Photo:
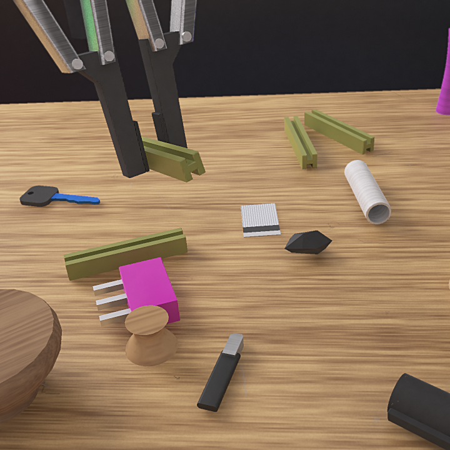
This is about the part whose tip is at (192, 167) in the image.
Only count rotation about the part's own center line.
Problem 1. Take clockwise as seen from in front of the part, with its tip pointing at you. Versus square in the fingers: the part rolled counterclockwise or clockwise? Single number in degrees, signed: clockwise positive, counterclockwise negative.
-8
